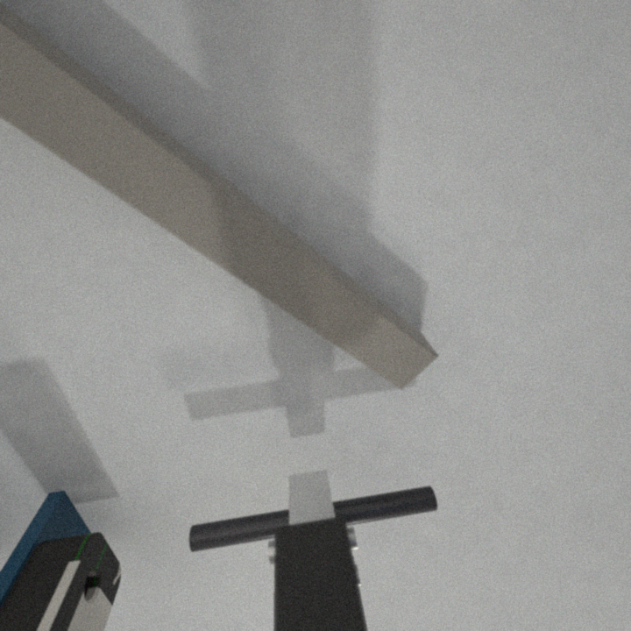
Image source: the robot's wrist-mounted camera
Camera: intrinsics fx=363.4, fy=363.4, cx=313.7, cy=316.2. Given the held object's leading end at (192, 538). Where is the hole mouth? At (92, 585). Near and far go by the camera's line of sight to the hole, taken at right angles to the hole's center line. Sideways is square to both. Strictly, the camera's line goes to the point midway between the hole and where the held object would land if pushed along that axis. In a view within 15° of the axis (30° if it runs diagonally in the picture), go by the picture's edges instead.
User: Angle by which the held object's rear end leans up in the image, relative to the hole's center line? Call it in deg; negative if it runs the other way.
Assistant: 0
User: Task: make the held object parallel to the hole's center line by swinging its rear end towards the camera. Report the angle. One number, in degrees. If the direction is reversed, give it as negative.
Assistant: 0
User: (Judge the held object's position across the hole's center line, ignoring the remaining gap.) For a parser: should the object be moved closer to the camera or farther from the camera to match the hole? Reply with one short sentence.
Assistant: It should be moved farther from the camera.
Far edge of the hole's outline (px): (99, 583)
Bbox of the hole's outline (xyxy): [85, 570, 99, 600]
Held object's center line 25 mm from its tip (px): (274, 524)
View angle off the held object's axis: 72°
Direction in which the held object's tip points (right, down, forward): [-0.99, 0.14, -0.04]
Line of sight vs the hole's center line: 61°
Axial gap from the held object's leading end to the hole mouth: 33.6 mm
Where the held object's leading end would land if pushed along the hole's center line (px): (81, 557)
